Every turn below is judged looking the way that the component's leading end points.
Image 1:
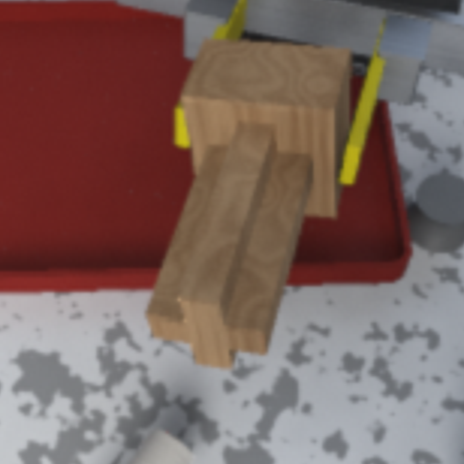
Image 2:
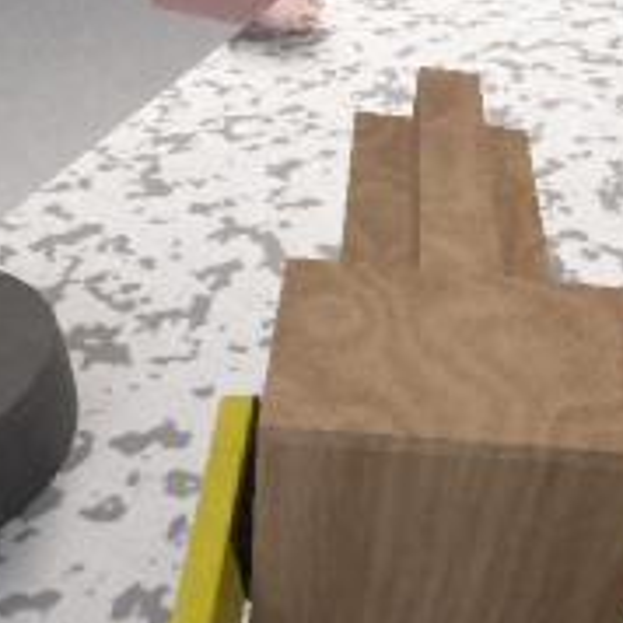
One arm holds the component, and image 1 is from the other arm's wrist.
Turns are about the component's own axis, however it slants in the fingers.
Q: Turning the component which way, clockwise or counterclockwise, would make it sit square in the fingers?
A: Counterclockwise
